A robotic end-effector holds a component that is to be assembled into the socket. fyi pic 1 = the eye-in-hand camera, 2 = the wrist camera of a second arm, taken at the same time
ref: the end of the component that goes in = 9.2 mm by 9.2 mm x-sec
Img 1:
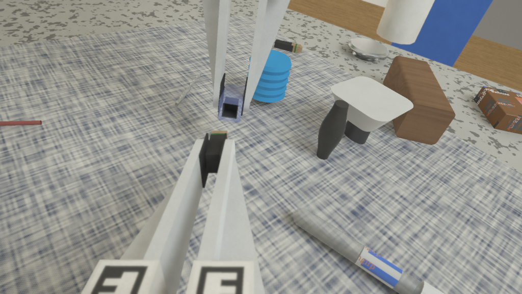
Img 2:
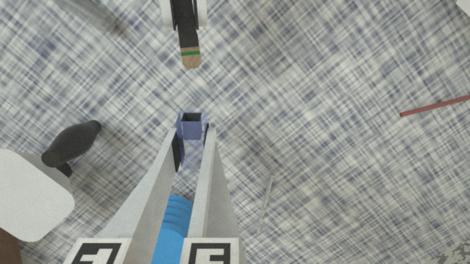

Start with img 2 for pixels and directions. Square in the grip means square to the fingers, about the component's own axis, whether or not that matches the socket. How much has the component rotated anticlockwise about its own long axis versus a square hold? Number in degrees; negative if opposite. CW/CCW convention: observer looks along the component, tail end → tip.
0

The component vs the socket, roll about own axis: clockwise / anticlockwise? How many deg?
anticlockwise, 9°

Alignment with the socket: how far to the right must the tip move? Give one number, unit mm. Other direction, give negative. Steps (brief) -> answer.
Tip at [192, 66], socket at [191, 116]
Gap along the axis ≈ 27.4 mm
Pushed straight in, it lands at [196, 113]
Its miss has a component of 5.4 px to the right
Scale that way ≈ 1.8 px/mm
Offset = 5.4 / 1.8 = 3.0 mm
Answer: -3.0

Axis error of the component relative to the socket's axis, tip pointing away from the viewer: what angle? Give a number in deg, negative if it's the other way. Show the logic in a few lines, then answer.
If it were straight, the component would be seen about 72° from end-on
It's seen about 64° from end-on
Its tail end leans 72 - 64 = 8° toward the viewer, so its tip points away from the viewer
Answer: 8

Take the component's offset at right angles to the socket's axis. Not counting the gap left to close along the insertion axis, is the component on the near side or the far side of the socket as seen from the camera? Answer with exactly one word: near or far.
far

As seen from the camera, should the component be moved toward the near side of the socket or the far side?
near
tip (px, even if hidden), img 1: [220, 135]
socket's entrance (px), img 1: [229, 110]
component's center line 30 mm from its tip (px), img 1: [215, 156]
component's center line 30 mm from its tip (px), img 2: [183, 3]
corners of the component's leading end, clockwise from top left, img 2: [187, 64], [197, 63], [198, 68], [187, 69]
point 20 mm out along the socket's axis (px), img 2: [188, 82]
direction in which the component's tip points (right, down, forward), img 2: [0.03, 0.76, 0.64]
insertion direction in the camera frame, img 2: [0.00, 0.85, 0.53]
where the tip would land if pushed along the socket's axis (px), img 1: [225, 116]

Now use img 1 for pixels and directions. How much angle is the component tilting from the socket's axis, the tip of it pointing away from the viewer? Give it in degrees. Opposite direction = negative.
8

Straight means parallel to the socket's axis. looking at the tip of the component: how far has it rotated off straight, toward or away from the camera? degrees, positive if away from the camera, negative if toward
+8°
